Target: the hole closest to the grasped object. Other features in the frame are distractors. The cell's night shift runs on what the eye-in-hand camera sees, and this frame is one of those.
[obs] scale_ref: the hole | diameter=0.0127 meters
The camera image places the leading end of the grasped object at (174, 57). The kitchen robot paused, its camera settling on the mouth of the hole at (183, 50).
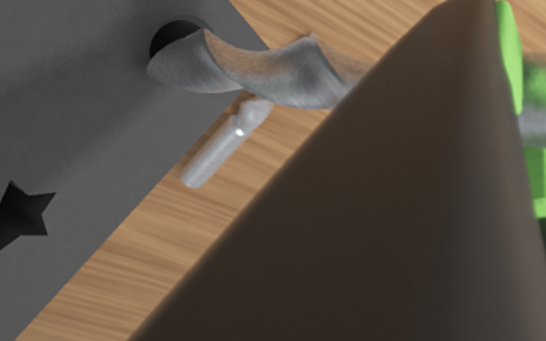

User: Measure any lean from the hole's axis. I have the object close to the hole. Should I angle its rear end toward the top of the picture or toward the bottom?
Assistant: Bottom
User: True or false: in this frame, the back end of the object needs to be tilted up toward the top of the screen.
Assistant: False
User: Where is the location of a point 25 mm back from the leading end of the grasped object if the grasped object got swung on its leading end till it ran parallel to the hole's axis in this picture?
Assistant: (250, 78)
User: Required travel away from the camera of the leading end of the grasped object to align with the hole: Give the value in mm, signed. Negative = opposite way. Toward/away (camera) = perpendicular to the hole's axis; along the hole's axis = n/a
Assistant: 4.6
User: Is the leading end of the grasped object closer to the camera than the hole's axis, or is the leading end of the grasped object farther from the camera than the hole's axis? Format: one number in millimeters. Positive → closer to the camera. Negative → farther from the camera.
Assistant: 4.6
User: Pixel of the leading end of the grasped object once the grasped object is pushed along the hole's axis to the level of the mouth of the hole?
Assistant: (159, 52)
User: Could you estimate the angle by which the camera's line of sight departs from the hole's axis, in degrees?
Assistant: 30.6
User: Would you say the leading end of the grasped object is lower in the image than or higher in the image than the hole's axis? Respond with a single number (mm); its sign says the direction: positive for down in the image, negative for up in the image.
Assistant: 1.7
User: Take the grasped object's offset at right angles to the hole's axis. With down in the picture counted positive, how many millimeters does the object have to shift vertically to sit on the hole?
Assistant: -1.7 mm
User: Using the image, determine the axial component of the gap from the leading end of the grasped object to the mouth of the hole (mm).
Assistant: 5.6
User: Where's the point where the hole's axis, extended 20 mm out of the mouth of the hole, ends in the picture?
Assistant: (240, 66)
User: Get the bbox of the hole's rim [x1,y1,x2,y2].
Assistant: [152, 20, 211, 80]
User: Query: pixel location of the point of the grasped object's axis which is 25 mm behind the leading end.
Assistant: (251, 66)
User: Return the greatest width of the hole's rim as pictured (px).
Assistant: 62
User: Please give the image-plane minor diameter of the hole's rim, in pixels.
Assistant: 57
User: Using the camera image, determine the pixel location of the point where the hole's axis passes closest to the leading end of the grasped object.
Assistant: (198, 55)
